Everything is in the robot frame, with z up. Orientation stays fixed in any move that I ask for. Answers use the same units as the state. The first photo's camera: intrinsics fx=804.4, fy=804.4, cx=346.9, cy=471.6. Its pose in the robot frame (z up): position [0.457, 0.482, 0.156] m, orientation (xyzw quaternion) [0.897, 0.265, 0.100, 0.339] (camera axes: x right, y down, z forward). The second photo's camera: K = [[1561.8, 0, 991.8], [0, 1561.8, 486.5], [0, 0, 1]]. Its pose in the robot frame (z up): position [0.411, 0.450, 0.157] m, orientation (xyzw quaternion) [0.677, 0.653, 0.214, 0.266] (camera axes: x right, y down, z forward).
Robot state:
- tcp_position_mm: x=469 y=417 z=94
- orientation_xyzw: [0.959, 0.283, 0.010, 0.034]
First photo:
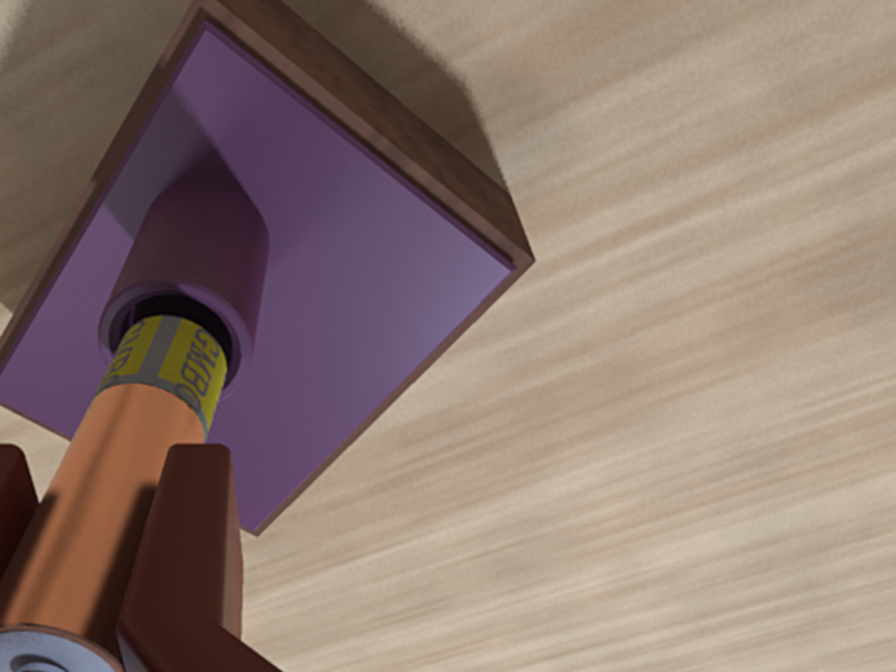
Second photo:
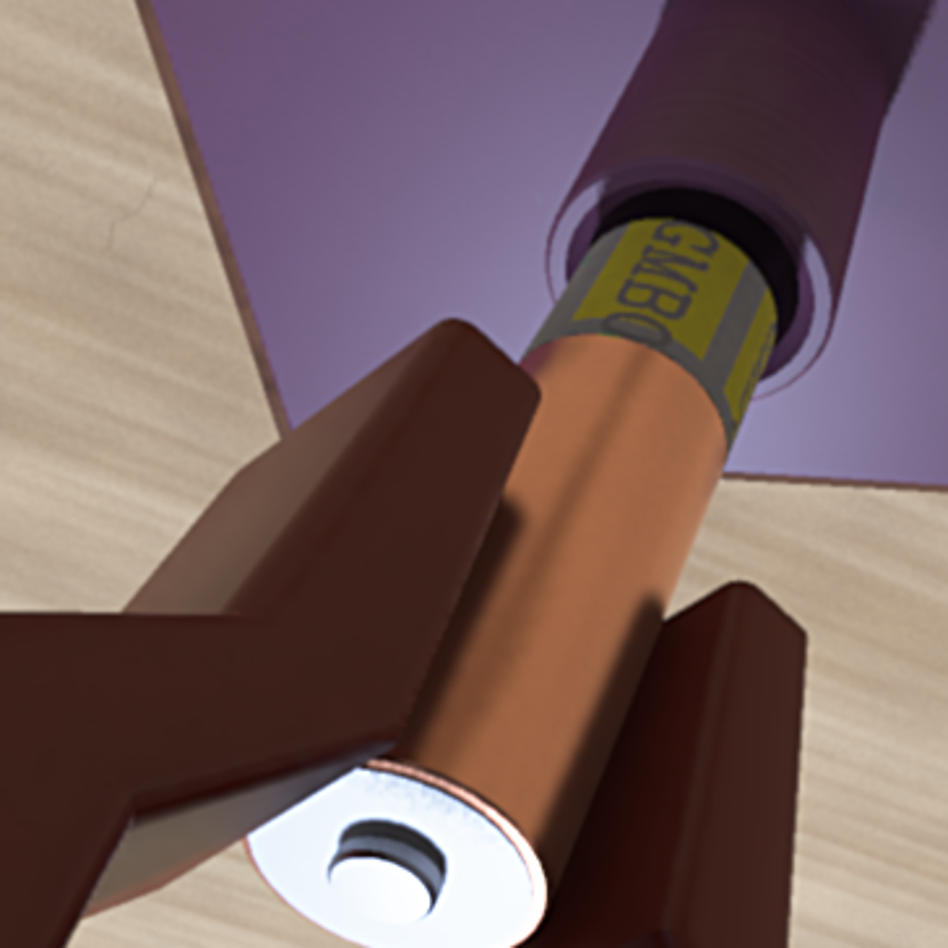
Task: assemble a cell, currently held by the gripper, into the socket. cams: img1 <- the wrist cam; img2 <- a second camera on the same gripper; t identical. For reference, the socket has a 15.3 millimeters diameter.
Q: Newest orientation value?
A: [0.959, 0.283, 0.010, 0.034]

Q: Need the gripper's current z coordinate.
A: 94
